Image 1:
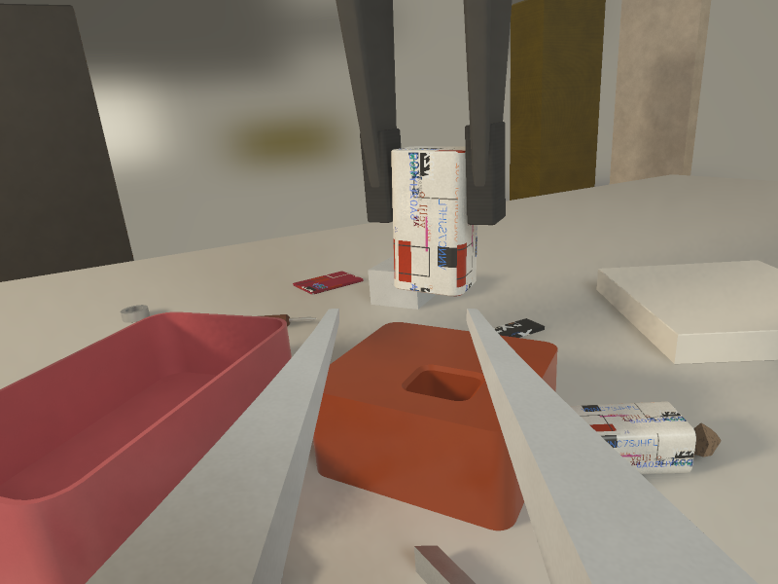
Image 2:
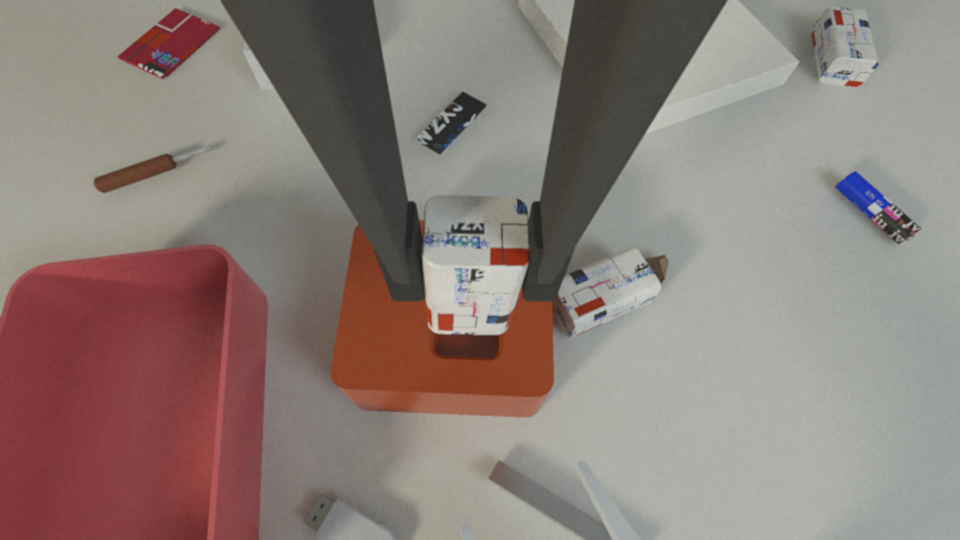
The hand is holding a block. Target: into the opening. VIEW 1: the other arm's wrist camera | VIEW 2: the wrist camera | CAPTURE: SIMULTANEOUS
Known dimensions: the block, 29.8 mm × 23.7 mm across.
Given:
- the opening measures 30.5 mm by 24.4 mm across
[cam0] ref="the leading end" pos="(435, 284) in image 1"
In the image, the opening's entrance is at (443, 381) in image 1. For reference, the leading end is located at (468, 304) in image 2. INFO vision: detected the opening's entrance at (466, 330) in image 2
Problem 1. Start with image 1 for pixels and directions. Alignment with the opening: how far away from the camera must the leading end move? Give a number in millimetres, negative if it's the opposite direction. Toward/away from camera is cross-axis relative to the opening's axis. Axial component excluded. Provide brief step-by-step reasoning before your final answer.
Image 1: leading end at (435, 284), opening at (443, 381)
Image 2: leading end at (468, 304), opening at (466, 330)
Let g be the gap along the axis, d the offset away from image 1's camera, and s the offset to the right in image 1
s ≈ -1.8 mm
In image 1 it looks 39.9 mm out along the axis: 0.88 g + 0.47 d = 39.9
In image 2 it looks 9.5 mm out along the axis: 0.34 g + 0.88 d + 0.32 s = 9.5
Solving: g = 49.4 mm, d = -7.6 mm
=> 7.6
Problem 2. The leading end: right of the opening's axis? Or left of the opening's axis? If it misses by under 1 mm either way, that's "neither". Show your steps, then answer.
Leading end at (435, 284), opening at (443, 381)
Gap along the axis ≈ 49.3 mm
Pushed straight in, it lands at (439, 389)
Its miss has a component of 4.0 px left
Scale that way ≈ 2.22 px/mm
Offset = 4.0 / 2.22 = 1.8 mm
=> Left
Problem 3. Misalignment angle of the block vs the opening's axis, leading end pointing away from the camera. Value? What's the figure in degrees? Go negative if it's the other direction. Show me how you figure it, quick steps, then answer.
If it were straight, the block would be seen about 72° from end-on
It's seen about 71° from end-on
Its tail end leans 72 - 71 = 1° towards the camera, so its leading end points away from the camera
=> 1
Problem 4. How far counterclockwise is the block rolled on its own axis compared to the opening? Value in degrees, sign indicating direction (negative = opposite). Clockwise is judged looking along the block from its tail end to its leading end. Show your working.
Across its leading end, its midline runs from (403, 280) to (468, 288)
Matched to the opening, that would run from (404, 279) to (468, 289)
So it's rolled about 2° counterclockwise
=> 2
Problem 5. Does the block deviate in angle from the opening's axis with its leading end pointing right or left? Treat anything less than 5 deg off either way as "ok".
ok
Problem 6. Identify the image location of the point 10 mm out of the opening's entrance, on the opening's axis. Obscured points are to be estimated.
(442, 361)
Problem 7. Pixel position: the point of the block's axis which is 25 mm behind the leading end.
(435, 224)
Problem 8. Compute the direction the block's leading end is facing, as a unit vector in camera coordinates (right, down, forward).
[0.02, 0.94, 0.35]
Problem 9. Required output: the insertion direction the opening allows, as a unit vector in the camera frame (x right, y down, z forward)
[0.07, 0.94, 0.33]
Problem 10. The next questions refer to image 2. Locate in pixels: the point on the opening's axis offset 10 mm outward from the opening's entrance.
(466, 322)
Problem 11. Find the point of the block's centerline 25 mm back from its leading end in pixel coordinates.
(471, 275)
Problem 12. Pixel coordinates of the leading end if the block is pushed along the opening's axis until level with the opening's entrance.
(469, 346)
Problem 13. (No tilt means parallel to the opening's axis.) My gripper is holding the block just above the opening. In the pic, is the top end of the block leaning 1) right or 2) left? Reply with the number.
1
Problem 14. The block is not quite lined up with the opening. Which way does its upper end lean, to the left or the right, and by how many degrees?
To the right, 3°
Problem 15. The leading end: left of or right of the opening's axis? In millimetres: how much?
0.9 mm right
